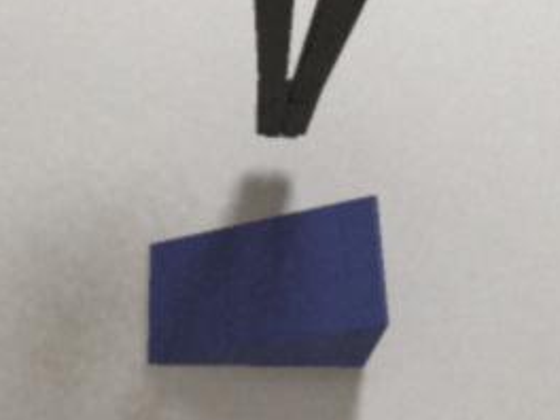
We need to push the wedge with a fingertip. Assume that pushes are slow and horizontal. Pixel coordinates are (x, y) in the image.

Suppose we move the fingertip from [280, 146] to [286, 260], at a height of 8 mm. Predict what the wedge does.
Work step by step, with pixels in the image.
In the image, it goes mostly down.
The center of mass is at [289, 290]. Projected to the push's height, it's at [287, 297].
The push's line passes through the center of mass.
Pushing down, through the center of mass, slides it with almost no turn.
Answer: It slides along with almost no turn.
